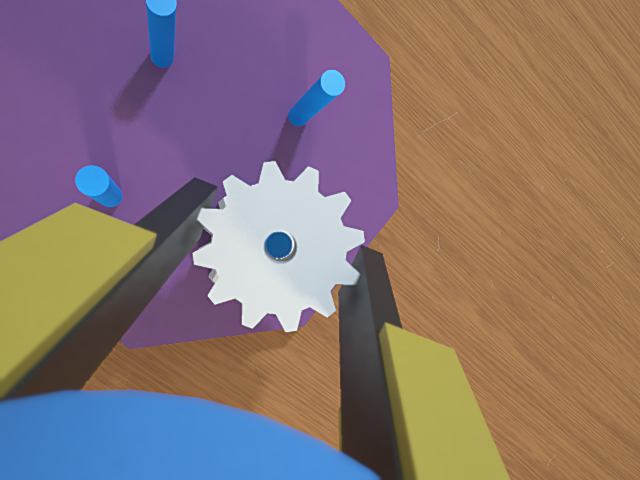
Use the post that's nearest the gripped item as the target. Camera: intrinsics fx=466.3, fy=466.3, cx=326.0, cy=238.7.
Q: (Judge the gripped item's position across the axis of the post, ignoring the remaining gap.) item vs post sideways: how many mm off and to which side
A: 2.7 mm, left

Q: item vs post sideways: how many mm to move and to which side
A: 2.7 mm, right

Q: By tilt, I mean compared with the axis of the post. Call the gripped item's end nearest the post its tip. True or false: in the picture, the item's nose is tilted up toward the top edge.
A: True

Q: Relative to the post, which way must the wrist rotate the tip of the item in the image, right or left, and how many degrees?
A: Left, 12 degrees

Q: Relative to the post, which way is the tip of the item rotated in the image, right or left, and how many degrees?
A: Right, 12 degrees
